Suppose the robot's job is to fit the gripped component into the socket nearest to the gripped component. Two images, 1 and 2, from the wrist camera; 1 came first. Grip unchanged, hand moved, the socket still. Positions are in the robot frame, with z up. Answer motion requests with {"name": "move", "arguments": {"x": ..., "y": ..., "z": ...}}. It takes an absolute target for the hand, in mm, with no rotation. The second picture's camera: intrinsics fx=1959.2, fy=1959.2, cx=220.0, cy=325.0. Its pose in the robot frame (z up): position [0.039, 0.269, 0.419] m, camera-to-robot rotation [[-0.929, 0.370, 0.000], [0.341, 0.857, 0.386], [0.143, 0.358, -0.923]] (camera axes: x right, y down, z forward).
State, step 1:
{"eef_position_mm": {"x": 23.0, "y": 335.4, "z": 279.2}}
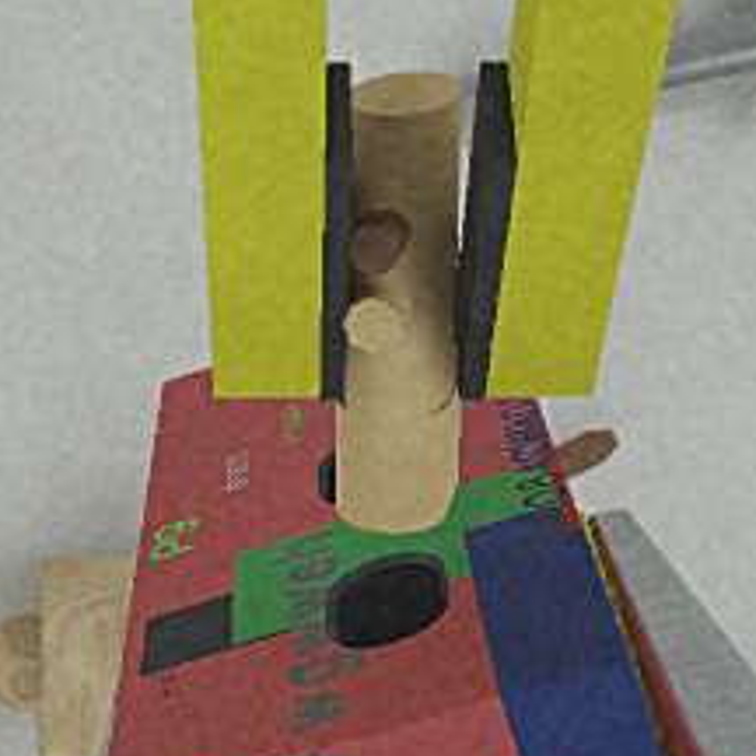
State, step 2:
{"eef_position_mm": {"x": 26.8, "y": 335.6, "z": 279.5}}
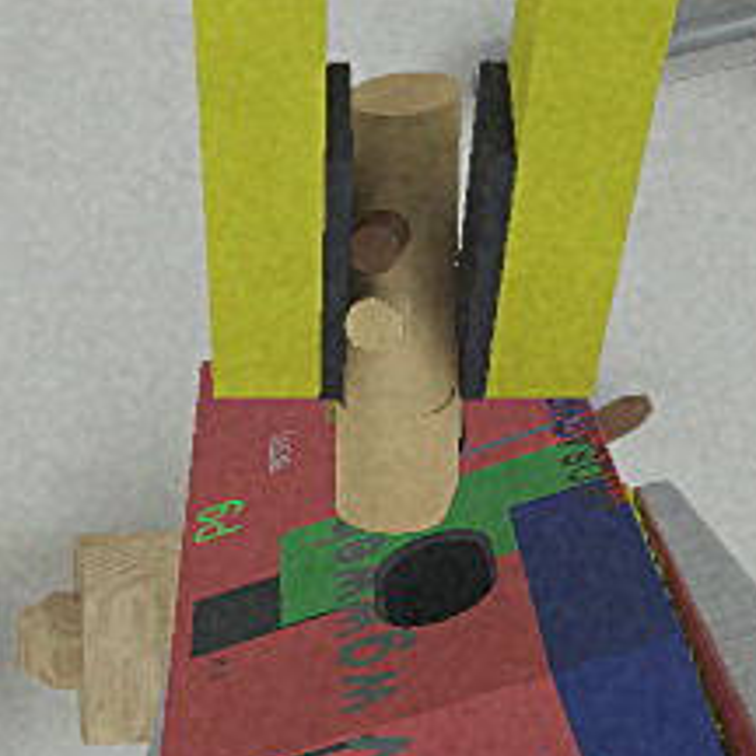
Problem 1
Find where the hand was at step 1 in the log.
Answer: {"x": 23.0, "y": 335.4, "z": 279.2}

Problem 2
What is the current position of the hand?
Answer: {"x": 26.8, "y": 335.6, "z": 279.5}

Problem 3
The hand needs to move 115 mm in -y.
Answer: {"name": "move", "arguments": {"x": 26.8, "y": 220.6, "z": 279.5}}
